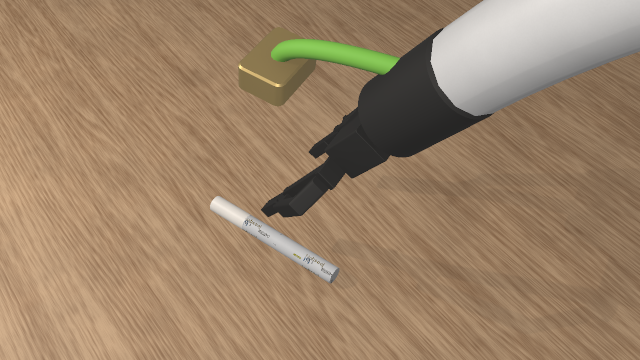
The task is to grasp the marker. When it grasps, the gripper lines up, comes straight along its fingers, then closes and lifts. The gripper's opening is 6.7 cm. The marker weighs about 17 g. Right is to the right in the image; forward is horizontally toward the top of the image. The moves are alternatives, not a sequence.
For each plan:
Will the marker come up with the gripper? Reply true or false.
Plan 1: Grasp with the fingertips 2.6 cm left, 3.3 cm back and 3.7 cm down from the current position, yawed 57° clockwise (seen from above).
false
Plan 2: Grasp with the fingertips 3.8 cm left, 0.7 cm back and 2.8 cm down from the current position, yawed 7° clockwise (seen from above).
false
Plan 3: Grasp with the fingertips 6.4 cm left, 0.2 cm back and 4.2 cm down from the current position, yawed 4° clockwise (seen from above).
true
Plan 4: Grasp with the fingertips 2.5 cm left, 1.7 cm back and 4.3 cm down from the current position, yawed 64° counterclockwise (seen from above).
false
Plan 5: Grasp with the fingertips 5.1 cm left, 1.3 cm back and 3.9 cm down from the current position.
true
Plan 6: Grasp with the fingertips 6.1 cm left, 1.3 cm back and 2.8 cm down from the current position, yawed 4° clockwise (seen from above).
false
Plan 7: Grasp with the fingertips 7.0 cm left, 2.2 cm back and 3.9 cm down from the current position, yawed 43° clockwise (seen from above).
false
